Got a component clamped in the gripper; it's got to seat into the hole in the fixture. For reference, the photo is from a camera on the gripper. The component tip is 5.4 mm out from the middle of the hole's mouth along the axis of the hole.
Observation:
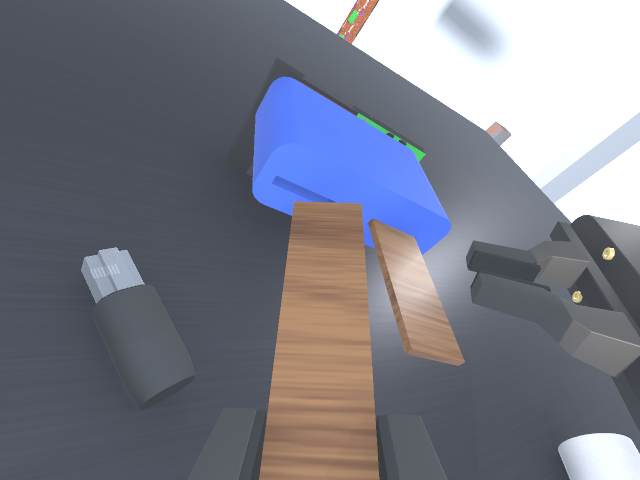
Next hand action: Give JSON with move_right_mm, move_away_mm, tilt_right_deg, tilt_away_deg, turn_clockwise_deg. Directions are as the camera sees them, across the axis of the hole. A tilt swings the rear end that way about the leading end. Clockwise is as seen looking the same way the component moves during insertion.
{"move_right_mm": -7.9, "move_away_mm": -2.9, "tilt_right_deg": 8, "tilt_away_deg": -1, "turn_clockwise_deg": 33}
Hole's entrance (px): (304, 193)
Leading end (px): (327, 205)
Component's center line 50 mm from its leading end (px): (323, 328)
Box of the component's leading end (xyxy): [294, 201, 361, 208]
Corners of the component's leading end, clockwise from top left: (294, 201), (361, 203), (361, 208), (294, 206)
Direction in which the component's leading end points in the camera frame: [0.04, -0.75, 0.66]
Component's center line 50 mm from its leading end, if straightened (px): (349, 324)
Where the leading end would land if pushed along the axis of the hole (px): (326, 195)
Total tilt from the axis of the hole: 8 deg
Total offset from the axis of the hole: 8 mm
